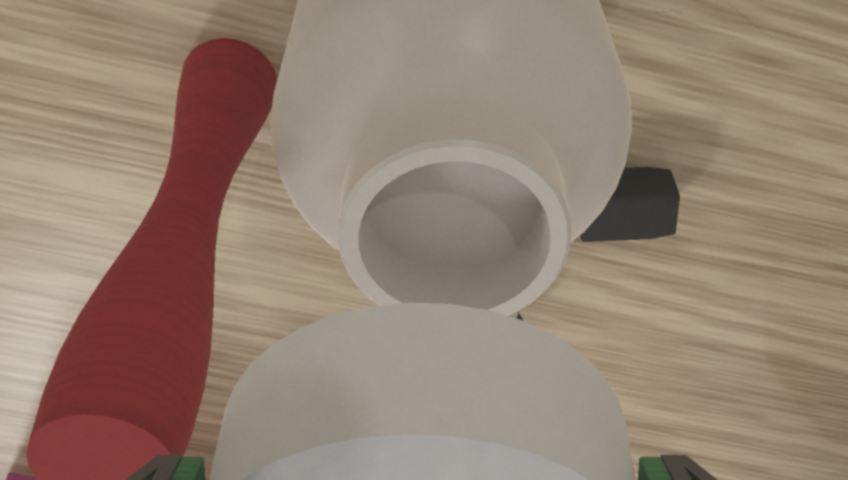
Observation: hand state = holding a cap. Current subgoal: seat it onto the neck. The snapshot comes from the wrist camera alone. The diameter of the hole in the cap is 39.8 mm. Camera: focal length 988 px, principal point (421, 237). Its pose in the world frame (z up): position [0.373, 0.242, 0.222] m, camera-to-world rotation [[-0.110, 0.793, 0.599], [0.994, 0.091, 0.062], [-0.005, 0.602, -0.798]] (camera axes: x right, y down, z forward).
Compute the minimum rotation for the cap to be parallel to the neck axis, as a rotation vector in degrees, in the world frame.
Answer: [-1, -2, 0]
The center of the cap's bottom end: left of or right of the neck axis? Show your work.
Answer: Leading end at (424, 447), neck at (454, 242)
Gap along the axis ≈ 55.9 mm
Pushed straight on, it lands at (425, 165)
Its miss has a component of 27.9 px left
Scale that way ≈ 6.34 px/mm
Offset = 27.9 / 6.34 = 4.4 mm
Answer: left
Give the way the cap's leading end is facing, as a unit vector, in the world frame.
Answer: [-0.04, 0.01, -1.00]
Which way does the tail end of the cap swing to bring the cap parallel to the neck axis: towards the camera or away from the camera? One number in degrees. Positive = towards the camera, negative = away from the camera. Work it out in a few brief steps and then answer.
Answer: If it were straight, the cap would be seen about 49° from end-on
It's seen about 51° from end-on
Its tail end leans 51 - 49 = 2° away from the camera, so its leading end points towards the camera
Answer: +2
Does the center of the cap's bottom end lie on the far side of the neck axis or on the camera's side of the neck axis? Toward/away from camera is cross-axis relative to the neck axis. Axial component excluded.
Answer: camera's side
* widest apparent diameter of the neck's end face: 225 px
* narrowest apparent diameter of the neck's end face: 178 px
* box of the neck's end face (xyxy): [342, 146, 566, 326]
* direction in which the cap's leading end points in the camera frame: [0.02, -0.63, 0.78]
